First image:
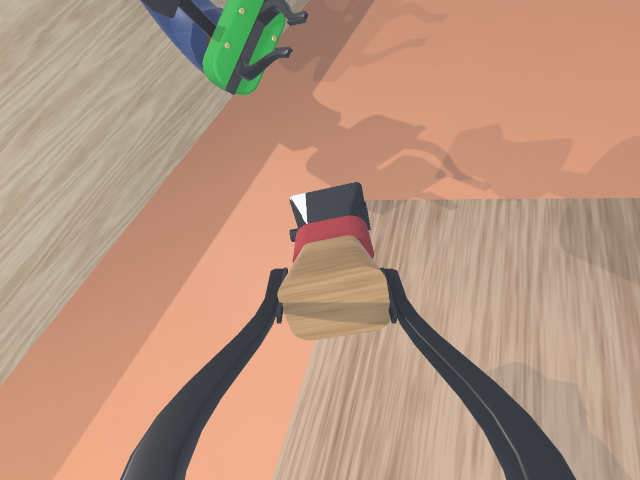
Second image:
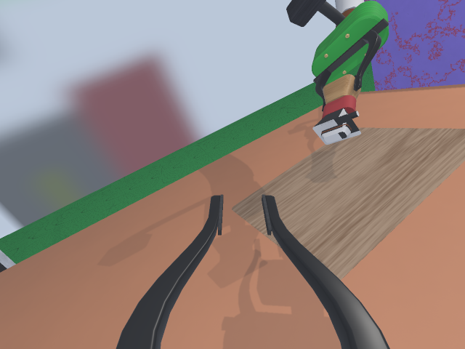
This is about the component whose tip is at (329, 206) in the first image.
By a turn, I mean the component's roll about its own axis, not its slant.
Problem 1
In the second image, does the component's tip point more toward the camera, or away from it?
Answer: Toward
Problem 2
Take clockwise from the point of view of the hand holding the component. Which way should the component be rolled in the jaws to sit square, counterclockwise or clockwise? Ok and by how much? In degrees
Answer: Clockwise, 13°
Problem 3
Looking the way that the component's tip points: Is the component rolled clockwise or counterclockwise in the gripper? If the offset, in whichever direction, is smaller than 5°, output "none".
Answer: Counterclockwise
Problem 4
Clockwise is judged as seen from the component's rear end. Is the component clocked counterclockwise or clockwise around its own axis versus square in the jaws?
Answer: Counterclockwise
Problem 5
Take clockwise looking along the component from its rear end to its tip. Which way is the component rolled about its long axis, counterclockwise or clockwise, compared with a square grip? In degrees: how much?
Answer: Counterclockwise, 13°
